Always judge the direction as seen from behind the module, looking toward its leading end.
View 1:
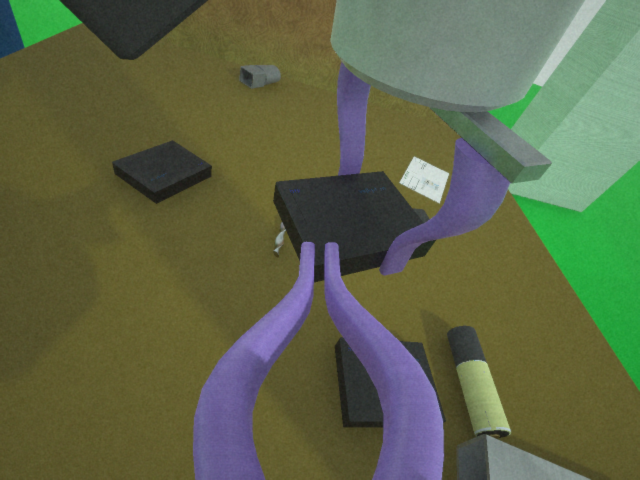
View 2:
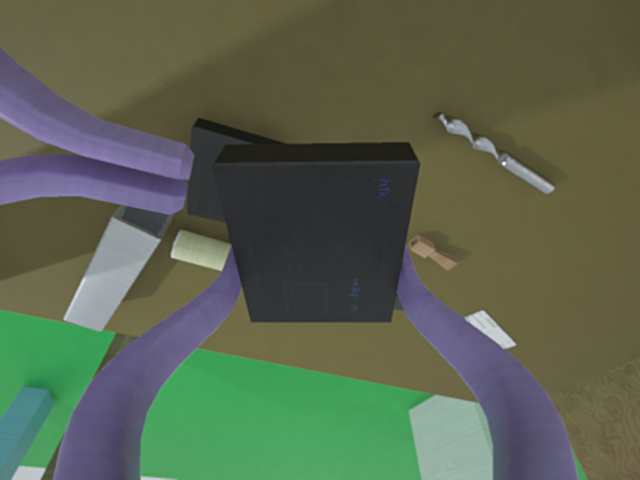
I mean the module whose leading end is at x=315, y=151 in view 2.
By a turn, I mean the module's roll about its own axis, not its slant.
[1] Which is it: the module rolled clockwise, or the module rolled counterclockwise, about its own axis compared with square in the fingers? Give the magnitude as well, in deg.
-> counterclockwise, 1 degree
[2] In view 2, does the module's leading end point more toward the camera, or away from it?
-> toward
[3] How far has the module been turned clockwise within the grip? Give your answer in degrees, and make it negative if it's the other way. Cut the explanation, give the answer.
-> -1
